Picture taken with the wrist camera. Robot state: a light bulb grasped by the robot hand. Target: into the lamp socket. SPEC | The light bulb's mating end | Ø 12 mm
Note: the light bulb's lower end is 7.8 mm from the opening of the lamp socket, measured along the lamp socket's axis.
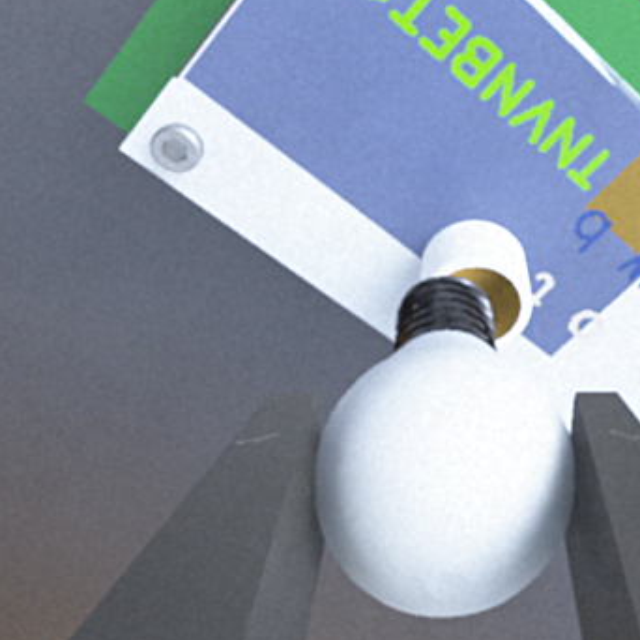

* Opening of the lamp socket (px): (475, 307)
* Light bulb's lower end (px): (445, 314)
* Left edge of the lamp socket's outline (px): (428, 308)
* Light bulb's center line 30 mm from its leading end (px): (446, 504)
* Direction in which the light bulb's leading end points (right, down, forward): [-0.07, -0.48, 0.87]
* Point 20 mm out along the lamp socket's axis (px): (480, 402)
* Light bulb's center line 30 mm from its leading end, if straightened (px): (442, 496)
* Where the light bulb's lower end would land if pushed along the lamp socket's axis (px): (445, 282)

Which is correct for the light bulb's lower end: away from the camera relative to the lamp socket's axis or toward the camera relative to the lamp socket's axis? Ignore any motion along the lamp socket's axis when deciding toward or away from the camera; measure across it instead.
Toward

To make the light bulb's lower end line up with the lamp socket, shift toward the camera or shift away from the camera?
Away

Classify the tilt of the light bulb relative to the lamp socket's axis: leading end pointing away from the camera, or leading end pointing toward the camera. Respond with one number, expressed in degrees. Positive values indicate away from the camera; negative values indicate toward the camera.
-2

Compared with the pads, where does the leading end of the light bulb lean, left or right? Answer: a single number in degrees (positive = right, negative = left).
-1
